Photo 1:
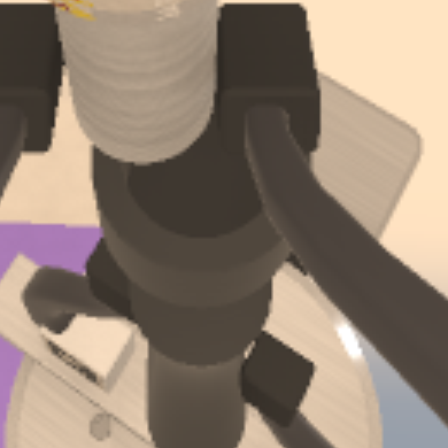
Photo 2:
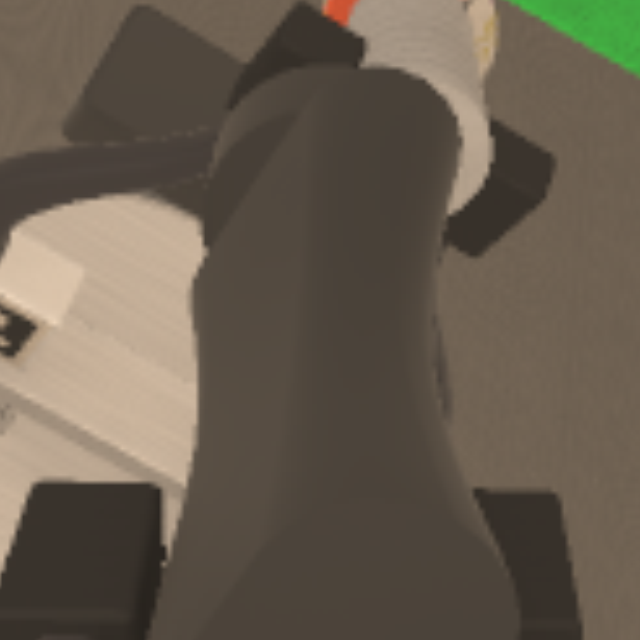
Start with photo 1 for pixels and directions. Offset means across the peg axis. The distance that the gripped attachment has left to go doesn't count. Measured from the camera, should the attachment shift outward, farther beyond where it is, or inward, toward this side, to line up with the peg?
Outward
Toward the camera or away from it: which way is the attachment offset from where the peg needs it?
Toward
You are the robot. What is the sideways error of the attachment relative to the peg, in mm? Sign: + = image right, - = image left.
+6.3 mm
